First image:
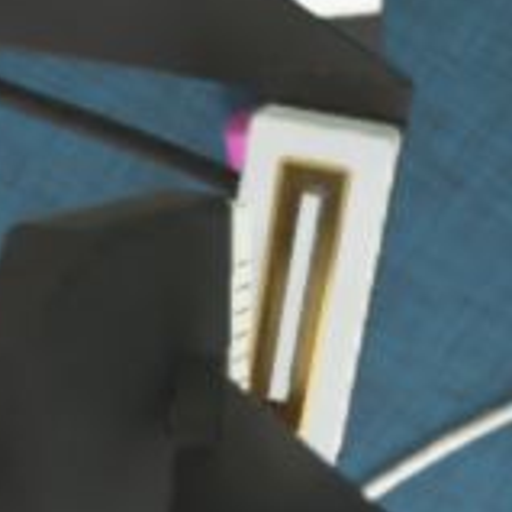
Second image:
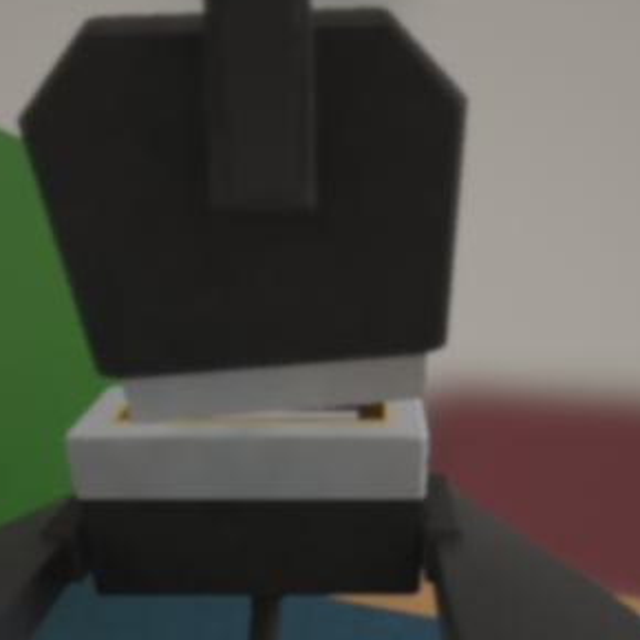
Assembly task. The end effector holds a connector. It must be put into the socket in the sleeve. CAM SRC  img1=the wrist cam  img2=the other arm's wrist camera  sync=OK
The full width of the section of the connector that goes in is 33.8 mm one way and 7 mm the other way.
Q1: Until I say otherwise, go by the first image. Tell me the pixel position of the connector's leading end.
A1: (224, 337)
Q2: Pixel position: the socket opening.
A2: (292, 303)
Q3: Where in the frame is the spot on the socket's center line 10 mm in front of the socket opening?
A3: (277, 328)
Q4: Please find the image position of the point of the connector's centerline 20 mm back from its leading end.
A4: (132, 384)
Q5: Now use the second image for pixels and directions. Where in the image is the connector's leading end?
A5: (280, 394)
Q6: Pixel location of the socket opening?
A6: (254, 409)
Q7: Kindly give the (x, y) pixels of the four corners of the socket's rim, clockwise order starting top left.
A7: (132, 398), (384, 398), (385, 420), (115, 420)
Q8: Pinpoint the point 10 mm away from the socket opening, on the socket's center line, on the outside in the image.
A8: (249, 336)
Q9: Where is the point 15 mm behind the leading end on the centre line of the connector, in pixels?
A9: (268, 282)
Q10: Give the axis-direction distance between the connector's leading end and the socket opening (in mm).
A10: 4.9
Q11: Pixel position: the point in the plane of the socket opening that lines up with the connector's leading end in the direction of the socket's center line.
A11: (282, 431)
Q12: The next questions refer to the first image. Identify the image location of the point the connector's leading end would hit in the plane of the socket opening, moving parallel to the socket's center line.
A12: (233, 324)
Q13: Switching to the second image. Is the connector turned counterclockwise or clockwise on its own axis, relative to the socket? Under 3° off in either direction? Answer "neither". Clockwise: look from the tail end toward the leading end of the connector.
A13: counterclockwise
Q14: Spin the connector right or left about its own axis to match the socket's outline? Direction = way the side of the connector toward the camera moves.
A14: left
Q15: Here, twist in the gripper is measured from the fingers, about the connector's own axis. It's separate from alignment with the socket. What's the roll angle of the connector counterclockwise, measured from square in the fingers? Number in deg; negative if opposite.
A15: -1
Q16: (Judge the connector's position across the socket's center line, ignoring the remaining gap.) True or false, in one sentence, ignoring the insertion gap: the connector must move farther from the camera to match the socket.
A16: True, it must move farther from the camera.
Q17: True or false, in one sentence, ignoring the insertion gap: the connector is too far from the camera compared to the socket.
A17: False, it is not too far from the camera.
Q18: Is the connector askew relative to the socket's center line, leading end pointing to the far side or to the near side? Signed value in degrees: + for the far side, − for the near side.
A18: 16
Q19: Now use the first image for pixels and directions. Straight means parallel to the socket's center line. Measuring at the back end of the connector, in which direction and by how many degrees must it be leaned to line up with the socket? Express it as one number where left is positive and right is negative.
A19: -16°
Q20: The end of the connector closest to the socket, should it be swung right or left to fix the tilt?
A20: It should be swung left.
